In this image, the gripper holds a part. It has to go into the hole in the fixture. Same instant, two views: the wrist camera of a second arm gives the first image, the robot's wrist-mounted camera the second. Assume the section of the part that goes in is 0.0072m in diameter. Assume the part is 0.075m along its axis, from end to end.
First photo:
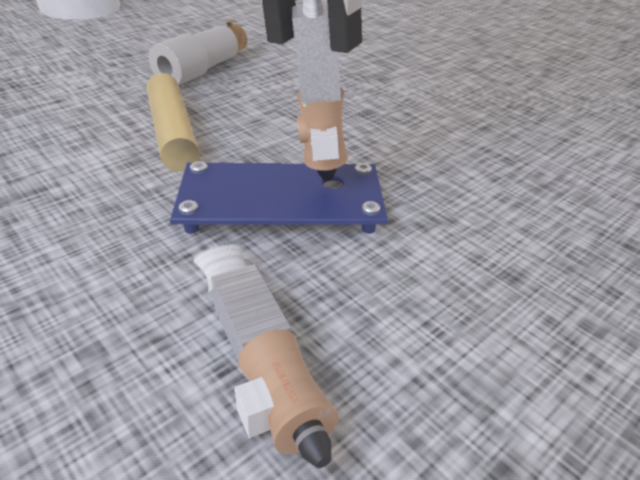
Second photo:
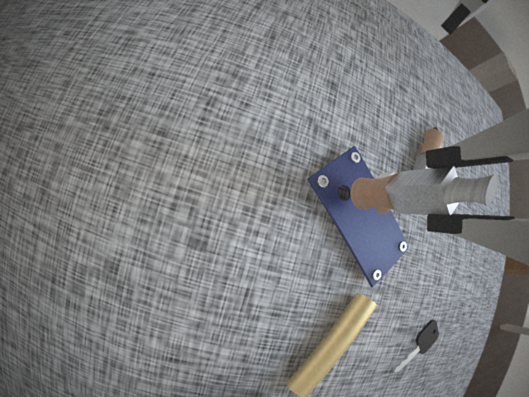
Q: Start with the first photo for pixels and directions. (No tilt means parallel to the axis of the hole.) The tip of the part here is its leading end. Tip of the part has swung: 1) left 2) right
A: 2
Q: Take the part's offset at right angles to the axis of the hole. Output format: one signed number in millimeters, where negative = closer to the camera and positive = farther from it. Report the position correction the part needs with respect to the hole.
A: 2.4
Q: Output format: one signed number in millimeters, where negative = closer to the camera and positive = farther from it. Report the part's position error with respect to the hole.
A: -2.4
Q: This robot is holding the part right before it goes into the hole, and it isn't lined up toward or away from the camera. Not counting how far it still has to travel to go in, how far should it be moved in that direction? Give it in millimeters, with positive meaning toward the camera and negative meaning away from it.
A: -2.4 mm
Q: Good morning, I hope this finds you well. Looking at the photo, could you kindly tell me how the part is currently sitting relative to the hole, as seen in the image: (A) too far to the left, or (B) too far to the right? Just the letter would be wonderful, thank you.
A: A
